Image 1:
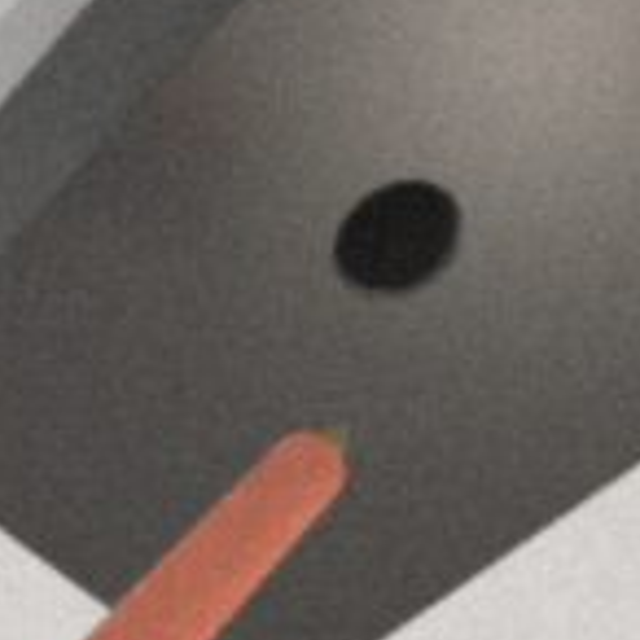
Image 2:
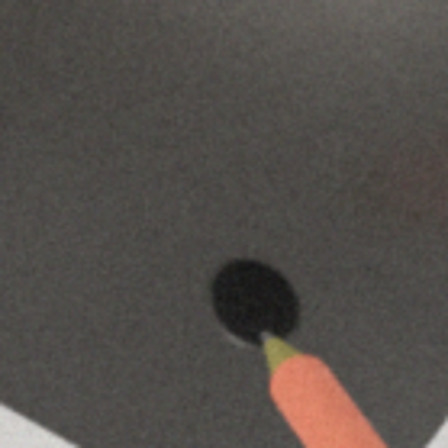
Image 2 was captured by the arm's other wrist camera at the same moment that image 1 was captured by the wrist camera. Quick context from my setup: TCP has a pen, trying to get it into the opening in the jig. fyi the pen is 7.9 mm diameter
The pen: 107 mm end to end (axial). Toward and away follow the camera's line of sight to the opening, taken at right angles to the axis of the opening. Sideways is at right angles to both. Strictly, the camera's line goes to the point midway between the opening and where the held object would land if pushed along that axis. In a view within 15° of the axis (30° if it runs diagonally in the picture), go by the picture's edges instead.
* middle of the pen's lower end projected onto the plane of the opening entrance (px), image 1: [309, 294]
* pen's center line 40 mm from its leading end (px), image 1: [207, 575]
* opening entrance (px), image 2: [253, 306]
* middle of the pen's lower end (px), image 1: [345, 427]
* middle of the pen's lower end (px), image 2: [265, 334]
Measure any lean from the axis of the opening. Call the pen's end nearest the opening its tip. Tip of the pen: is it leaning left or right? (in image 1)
Right.
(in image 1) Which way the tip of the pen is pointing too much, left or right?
It points too much to the right.
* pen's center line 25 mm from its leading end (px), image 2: [336, 433]
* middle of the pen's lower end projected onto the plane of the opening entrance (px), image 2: [301, 259]
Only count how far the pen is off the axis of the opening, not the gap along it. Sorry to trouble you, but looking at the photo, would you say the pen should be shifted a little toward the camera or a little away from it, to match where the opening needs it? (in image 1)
toward
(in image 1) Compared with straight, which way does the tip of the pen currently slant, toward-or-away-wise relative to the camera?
Away from the camera
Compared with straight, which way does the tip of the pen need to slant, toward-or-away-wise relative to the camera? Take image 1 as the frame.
Toward the camera
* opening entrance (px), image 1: [397, 241]
